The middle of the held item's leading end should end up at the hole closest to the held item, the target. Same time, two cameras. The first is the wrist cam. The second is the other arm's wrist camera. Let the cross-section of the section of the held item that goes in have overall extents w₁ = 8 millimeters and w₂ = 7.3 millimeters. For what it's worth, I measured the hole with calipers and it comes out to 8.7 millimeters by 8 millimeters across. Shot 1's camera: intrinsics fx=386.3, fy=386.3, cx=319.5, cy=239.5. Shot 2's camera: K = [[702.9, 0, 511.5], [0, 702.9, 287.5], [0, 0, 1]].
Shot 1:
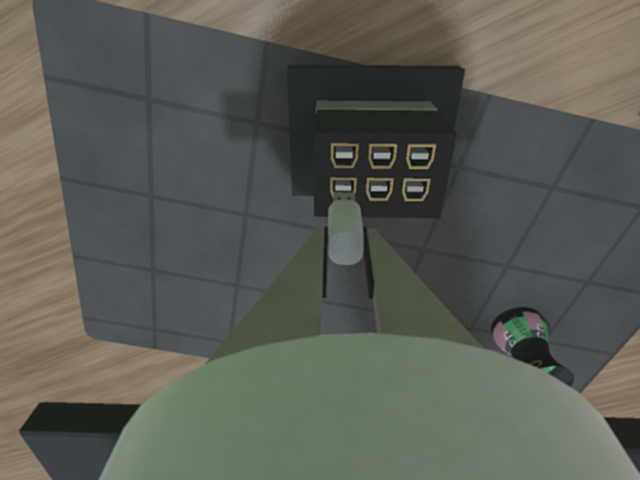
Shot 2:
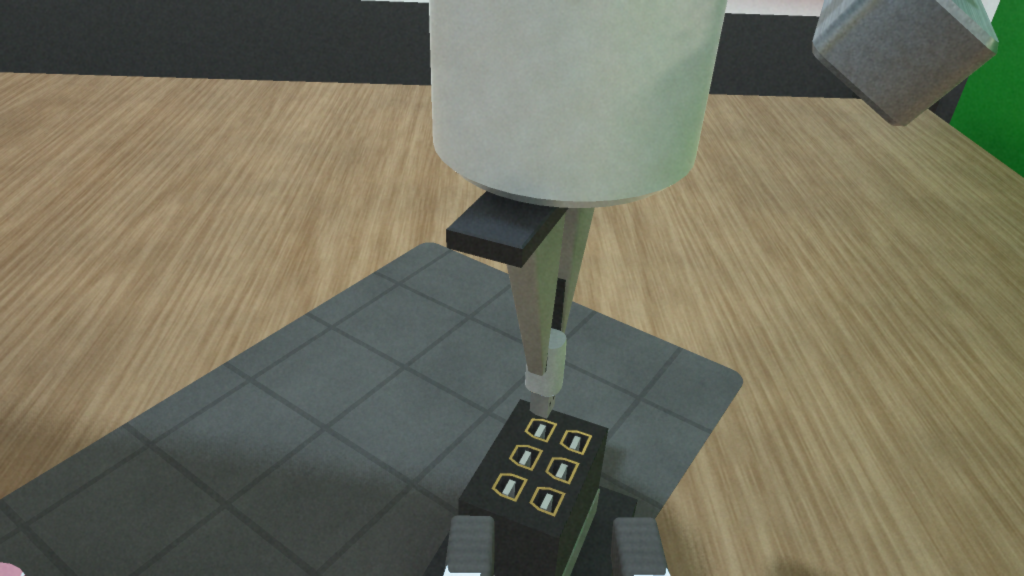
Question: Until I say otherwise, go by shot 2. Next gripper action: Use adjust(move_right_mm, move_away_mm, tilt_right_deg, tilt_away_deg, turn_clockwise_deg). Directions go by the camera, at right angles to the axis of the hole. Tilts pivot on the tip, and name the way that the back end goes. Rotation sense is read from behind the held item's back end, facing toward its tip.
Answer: adjust(0.1, -0.1, 0, 0, 0)
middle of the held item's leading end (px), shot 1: [343, 200]
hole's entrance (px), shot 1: [343, 188]
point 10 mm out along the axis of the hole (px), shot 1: [343, 199]
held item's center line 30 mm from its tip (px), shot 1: [345, 241]
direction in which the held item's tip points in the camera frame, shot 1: [0.03, -0.53, 0.85]
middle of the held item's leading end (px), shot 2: [541, 409]
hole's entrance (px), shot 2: [540, 429]
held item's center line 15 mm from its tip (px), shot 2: [544, 378]
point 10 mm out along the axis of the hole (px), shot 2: [541, 410]
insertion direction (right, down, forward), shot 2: [-0.04, 0.82, 0.57]
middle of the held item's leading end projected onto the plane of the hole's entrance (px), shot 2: [539, 428]
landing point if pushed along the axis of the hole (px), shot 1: [342, 189]
